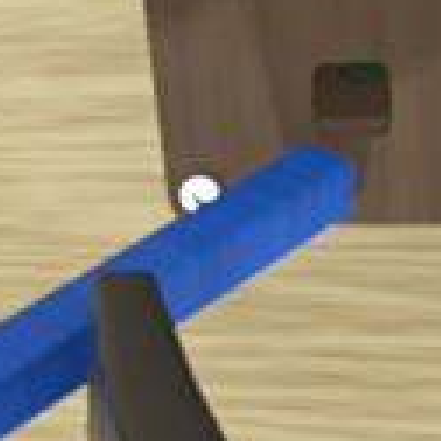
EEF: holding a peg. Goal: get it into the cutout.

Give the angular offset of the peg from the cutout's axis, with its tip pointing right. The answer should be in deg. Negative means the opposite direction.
23.4
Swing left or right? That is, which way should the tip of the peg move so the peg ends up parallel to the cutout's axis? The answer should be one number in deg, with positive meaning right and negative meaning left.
-23.4
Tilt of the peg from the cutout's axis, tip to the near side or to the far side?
near side
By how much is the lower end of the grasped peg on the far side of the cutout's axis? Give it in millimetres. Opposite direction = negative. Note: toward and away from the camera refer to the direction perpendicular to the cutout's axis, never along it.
11.2
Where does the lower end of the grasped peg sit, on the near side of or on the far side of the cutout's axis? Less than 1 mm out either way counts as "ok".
far side
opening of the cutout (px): (351, 99)
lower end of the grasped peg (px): (323, 180)
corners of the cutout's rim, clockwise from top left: (309, 63), (390, 60), (393, 135), (314, 137)
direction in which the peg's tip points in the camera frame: [0.72, -0.45, 0.53]
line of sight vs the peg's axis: 43.4°
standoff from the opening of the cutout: 2.3 mm
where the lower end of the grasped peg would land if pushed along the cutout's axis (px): (326, 173)
